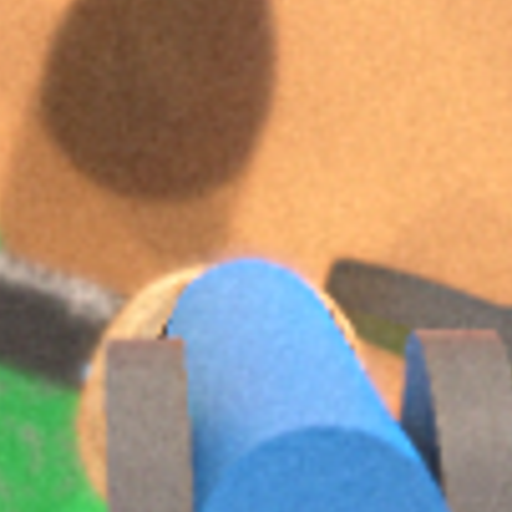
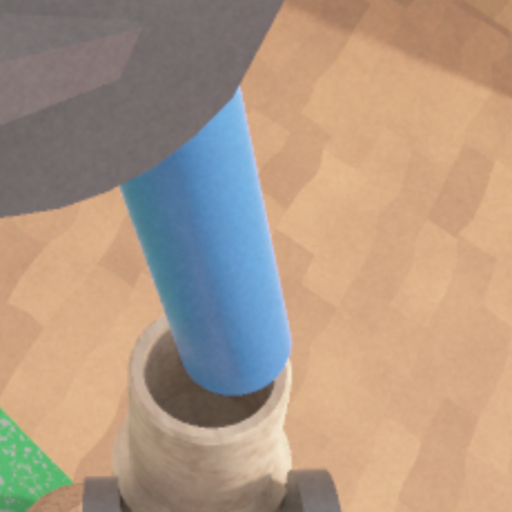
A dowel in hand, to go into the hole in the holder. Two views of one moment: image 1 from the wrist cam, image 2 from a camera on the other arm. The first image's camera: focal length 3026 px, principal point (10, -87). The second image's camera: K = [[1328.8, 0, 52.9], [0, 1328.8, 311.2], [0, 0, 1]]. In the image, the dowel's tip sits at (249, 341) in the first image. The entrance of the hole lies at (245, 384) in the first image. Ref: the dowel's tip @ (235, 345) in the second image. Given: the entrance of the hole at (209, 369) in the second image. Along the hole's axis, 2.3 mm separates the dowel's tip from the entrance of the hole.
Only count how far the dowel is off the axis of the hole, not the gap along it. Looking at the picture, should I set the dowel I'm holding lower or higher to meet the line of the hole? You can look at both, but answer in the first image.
lower

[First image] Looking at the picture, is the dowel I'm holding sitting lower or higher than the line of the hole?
higher

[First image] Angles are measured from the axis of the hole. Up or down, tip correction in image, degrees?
Down 11°

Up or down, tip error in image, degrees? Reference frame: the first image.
Up 11°
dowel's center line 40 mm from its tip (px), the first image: (294, 466)
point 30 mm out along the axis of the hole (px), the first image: (297, 340)
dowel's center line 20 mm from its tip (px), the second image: (195, 203)
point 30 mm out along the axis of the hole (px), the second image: (232, 119)
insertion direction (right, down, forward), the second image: [0.05, 0.54, 0.84]
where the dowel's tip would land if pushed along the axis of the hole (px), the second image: (233, 360)
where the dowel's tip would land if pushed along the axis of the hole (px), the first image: (245, 344)

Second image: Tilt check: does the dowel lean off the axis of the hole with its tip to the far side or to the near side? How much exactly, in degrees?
far side, 4 deg

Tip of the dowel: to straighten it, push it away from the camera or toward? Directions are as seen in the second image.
Toward
